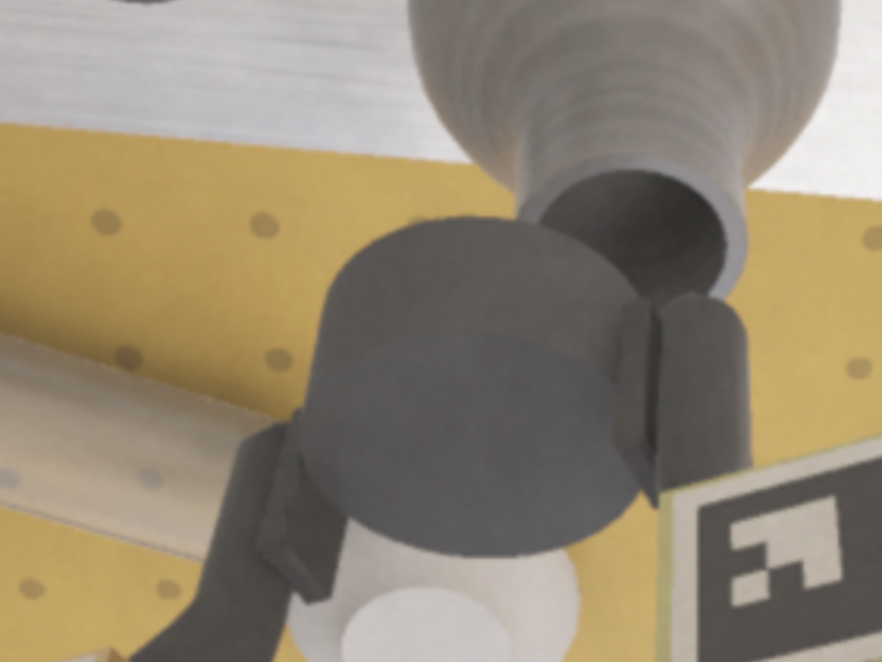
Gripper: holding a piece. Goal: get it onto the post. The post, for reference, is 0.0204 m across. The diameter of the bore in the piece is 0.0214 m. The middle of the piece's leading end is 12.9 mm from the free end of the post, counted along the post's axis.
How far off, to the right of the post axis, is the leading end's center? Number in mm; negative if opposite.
-11.6
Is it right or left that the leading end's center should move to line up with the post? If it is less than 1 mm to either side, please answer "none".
right
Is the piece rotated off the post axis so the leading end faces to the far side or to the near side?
near side
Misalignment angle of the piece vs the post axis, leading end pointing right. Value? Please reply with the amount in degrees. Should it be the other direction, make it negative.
1
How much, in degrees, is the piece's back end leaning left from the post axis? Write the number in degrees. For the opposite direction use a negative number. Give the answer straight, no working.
1
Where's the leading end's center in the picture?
(487, 338)
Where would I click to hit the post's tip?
(630, 251)
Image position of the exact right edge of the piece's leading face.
(650, 345)
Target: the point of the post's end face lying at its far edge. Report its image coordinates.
(624, 338)
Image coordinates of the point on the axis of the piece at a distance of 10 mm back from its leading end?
(478, 432)
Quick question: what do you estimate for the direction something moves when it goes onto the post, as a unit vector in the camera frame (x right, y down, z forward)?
[-0.03, -0.70, 0.71]
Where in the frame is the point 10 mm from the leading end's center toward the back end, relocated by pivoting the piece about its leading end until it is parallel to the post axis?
(480, 424)
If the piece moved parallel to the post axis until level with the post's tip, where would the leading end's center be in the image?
(495, 241)
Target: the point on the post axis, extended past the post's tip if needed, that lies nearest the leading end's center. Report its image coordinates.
(632, 348)
